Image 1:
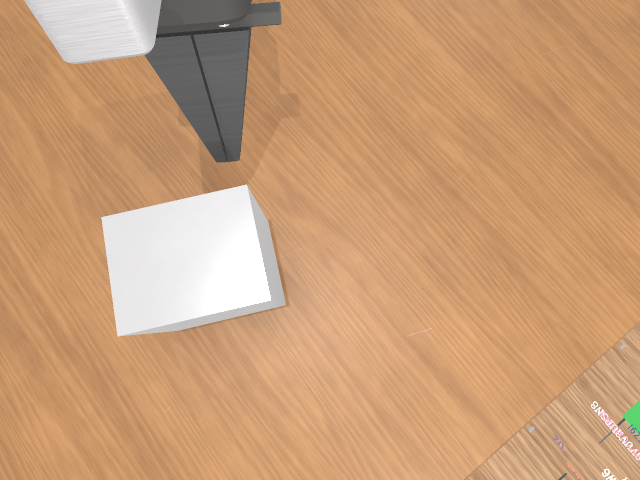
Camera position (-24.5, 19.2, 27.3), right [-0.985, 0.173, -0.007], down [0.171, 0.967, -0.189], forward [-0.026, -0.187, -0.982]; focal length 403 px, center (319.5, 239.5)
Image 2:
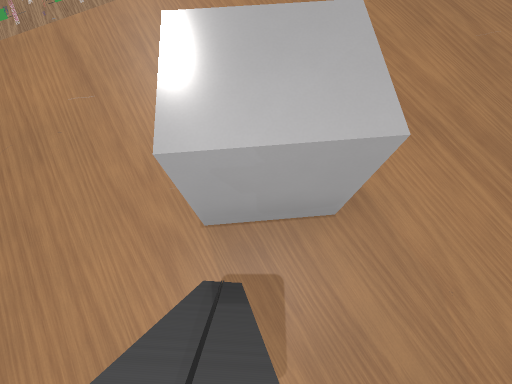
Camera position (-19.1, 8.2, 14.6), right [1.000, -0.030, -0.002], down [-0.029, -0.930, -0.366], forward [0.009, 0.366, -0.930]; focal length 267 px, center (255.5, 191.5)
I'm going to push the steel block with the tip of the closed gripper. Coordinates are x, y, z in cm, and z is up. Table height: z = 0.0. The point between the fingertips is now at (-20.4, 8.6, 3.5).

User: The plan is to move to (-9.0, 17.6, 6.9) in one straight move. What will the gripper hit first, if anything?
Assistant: The steel block
